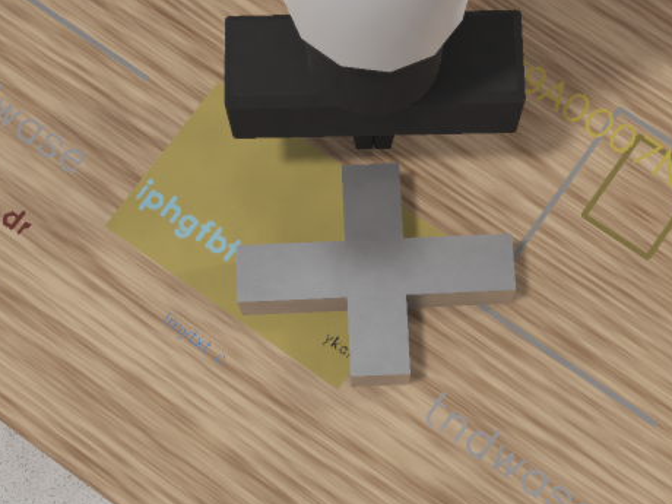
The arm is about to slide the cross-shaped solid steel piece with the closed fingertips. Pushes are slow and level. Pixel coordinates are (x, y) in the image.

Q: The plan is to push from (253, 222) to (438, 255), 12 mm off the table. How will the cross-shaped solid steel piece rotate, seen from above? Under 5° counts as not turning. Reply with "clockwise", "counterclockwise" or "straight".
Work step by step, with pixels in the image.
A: In the image, it goes mostly right.
The center of mass is at (375, 274).
The push's line passes above the center of mass.
Pushing right, above the center of mass, turns it clockwise.
Answer: clockwise
